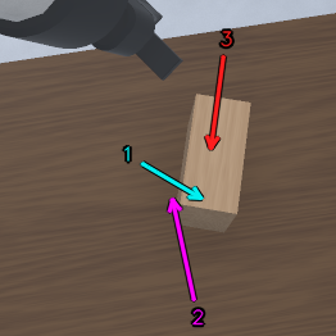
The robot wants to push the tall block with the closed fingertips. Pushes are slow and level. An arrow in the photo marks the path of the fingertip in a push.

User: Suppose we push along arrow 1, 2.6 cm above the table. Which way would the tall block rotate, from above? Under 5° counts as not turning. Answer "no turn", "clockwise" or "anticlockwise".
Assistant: anticlockwise
